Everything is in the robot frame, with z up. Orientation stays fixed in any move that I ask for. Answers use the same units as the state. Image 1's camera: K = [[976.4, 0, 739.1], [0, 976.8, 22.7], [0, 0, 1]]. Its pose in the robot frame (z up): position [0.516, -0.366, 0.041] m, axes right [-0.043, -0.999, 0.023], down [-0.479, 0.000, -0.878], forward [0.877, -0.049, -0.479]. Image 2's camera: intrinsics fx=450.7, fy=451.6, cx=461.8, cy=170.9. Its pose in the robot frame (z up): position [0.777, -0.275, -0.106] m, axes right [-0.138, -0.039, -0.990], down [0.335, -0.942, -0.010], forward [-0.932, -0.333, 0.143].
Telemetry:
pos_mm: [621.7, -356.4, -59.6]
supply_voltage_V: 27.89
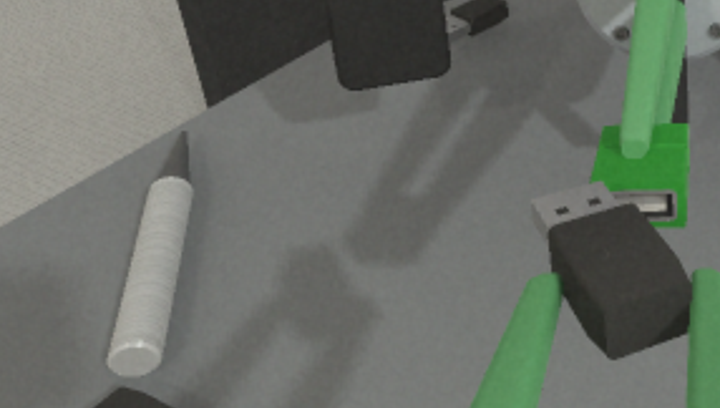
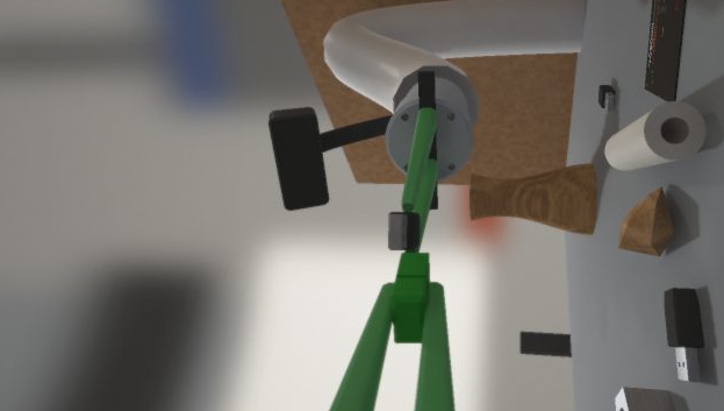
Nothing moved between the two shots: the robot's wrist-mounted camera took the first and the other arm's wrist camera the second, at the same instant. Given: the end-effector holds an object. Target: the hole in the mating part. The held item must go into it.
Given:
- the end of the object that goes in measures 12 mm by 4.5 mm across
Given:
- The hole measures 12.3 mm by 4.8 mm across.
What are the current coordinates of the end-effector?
[621.7, -356.4, -59.6]
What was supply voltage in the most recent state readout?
27.89 V
